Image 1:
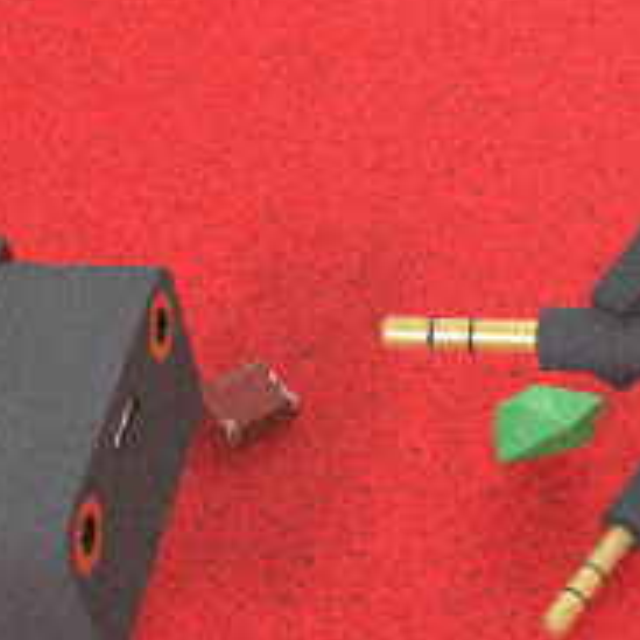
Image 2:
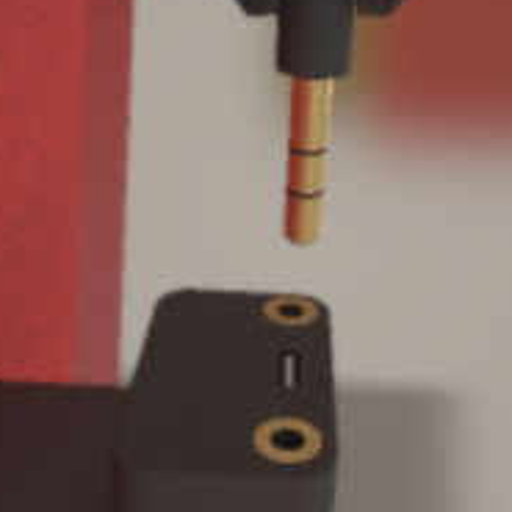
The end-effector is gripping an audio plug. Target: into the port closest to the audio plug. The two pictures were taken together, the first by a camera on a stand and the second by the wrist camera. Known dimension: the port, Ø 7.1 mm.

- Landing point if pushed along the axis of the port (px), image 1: [161, 326]
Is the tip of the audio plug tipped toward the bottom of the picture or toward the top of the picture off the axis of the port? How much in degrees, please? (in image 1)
0.0°
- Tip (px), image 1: [383, 333]
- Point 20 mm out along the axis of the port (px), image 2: [293, 351]
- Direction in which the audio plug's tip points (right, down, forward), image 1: [-0.99, -0.02, 0.11]
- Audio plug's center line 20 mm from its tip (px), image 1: [489, 336]
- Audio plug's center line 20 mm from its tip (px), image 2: [308, 129]
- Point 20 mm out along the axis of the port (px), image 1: [264, 329]
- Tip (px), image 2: [300, 239]
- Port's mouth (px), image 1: [161, 326]
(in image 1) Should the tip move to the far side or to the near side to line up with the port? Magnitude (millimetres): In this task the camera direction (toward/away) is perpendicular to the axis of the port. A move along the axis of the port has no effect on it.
0.1 mm to the near side
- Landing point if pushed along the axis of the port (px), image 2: [287, 440]
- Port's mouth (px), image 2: [287, 439]
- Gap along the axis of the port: 42.7 mm
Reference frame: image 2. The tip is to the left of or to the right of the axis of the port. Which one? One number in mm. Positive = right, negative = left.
0.0
